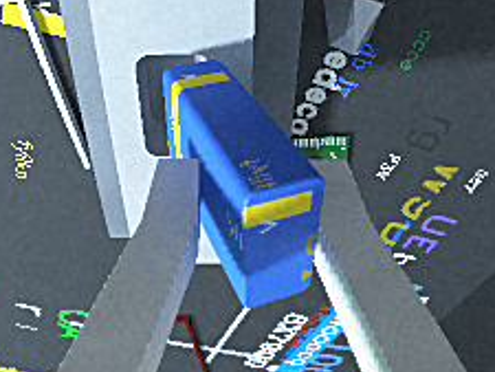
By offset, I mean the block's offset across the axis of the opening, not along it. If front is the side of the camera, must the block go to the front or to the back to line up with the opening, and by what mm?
To the back, 2.1 mm.

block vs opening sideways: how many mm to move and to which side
5.6 mm, left

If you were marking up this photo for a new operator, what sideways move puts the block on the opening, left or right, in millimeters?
Left, 5.6 mm

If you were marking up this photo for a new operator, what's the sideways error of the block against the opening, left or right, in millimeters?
Right, 5.6 mm

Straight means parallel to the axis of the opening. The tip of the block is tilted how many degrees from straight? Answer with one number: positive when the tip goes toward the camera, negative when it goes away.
-9°

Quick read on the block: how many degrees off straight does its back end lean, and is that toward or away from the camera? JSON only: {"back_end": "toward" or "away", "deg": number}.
{"back_end": "toward", "deg": 9}

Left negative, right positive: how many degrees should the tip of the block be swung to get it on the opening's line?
19°
